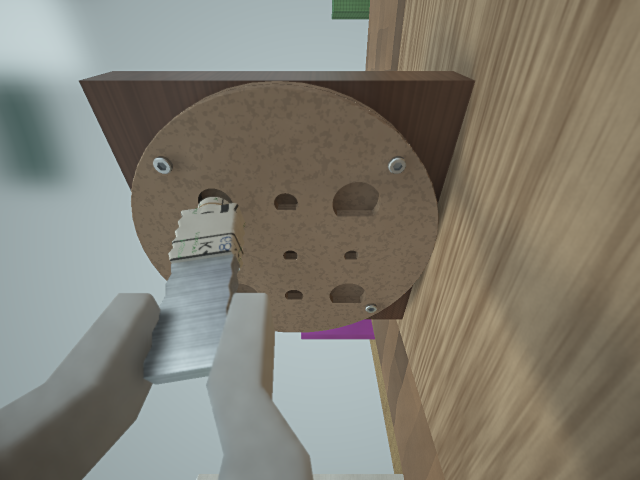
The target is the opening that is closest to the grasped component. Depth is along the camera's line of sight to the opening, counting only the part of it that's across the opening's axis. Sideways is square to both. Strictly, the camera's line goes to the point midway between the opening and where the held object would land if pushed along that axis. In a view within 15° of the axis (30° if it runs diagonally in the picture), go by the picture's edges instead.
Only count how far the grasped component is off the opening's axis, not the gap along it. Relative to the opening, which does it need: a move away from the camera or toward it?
away

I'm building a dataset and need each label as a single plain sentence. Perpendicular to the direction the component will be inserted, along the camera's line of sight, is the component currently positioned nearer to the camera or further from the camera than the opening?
It is positioned nearer to the camera.

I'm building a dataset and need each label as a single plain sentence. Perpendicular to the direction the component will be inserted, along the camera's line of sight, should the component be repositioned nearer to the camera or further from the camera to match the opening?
It should be repositioned further from the camera.

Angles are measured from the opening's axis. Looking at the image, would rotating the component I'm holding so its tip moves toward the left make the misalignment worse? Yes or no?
Yes

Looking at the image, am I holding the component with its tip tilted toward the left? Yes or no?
Yes

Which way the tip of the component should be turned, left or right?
It should be turned to the right.

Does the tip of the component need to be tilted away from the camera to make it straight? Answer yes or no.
yes

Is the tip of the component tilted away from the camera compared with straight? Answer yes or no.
no

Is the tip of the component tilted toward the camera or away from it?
toward

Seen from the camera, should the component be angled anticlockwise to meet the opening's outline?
No

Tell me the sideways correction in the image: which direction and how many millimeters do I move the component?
Left, 1.2 mm
